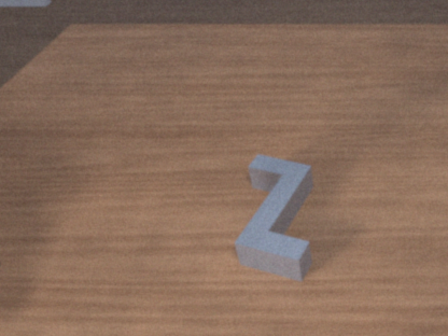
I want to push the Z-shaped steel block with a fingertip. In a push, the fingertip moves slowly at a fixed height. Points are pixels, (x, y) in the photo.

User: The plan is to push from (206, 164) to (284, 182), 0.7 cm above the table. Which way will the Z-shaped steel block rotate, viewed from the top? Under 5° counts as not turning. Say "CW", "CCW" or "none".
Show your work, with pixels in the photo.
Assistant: In the photo, it goes mostly right.
The center of mass is at (278, 212).
The push's line passes above the center of mass.
Pushing right, above the center of mass, turns it clockwise.
Answer: CW
